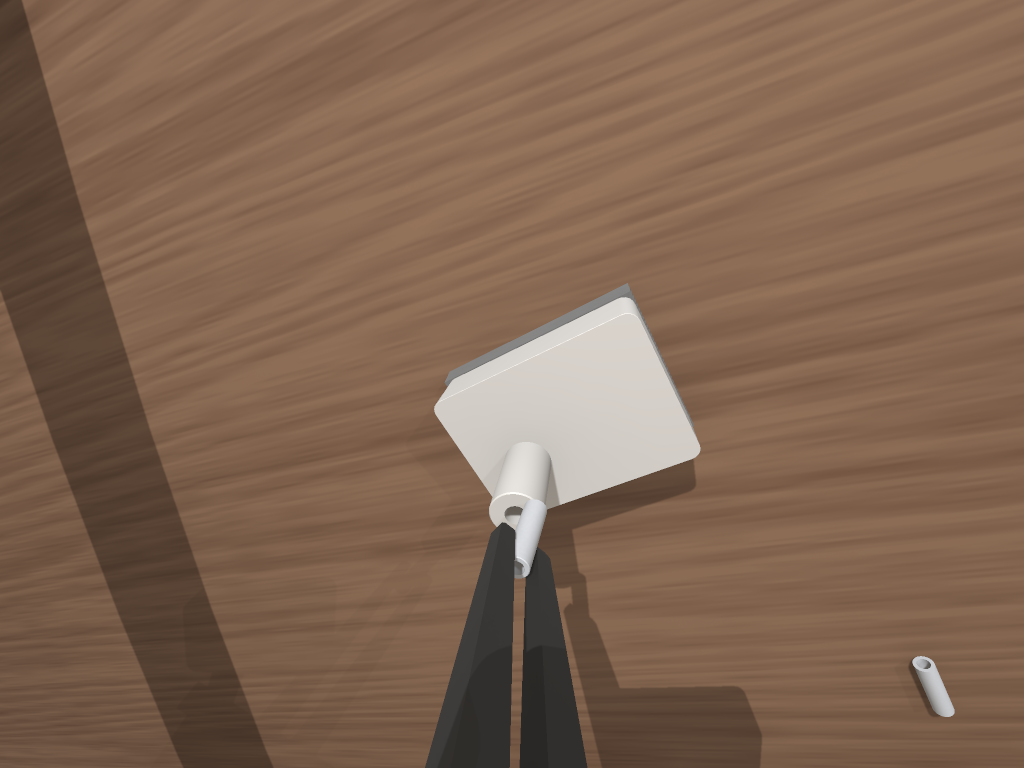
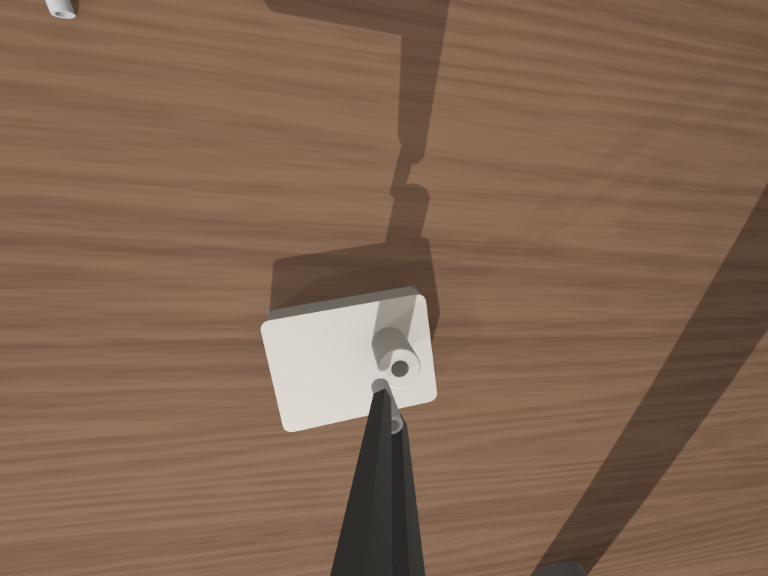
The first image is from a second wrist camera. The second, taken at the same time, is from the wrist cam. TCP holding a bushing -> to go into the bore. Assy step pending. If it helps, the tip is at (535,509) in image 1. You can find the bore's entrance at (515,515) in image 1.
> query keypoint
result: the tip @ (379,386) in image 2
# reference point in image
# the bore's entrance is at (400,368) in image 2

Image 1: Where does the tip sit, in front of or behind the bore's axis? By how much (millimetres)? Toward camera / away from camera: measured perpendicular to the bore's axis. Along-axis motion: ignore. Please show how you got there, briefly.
Image 1: tip at (535,509), bore at (515,515)
Image 2: tip at (379,386), bore at (400,368)
Let g be the gap along the axis, d the offset away from image 1's camera, and s the offset to the right in image 1
s ≈ 5.3 mm
In image 1 it looks -3.0 mm out along the axis: 0.67 g + 0.74 d - 0.02 s = -3.0
In image 2 it looks 2.7 mm out along the axis: 0.45 g - 0.54 d - 0.71 s = 2.7
Solving: g = 4.6 mm, d = -8.1 mm
Answer: 8.1 mm in front
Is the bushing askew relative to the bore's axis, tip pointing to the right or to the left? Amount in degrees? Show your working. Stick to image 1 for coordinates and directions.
Tip at (535,509)
20 mm back along its center line: (519,558)
If it were straight, that would be at (526,563)
The difference has a component of 7.7 px to the left
At about 4.06 px/mm, that's 7.7 / 4.06 = 1.9 mm
Its back end leans asin(1.9 / 20) = 5° that way, so its tip points to the right
Answer: 5° right
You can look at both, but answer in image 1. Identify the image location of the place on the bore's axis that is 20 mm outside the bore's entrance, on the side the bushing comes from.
(504,567)
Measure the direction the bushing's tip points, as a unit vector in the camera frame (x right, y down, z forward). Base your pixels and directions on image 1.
[0.23, -0.35, 0.91]
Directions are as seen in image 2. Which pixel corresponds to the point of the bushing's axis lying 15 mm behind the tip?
(387,410)
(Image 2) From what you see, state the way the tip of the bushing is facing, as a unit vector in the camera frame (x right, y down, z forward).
[-0.22, -0.27, 0.94]
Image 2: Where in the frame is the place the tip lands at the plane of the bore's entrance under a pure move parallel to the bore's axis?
(378,380)
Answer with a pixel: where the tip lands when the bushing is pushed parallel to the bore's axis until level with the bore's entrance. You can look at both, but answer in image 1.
(537,498)
